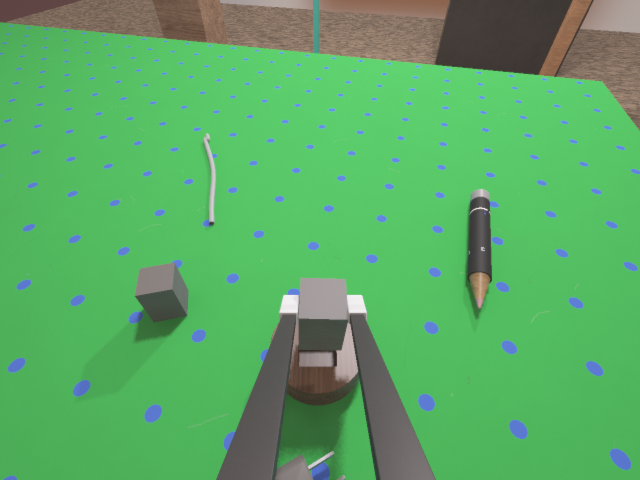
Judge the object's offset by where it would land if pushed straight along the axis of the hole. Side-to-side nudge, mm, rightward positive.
-1.9 mm
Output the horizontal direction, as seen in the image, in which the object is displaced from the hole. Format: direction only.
right
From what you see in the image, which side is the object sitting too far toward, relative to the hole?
The right
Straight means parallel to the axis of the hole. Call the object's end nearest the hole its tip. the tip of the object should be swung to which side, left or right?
right
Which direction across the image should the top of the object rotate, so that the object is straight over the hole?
Left
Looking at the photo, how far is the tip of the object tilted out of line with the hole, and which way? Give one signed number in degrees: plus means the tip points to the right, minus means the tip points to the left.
-3°
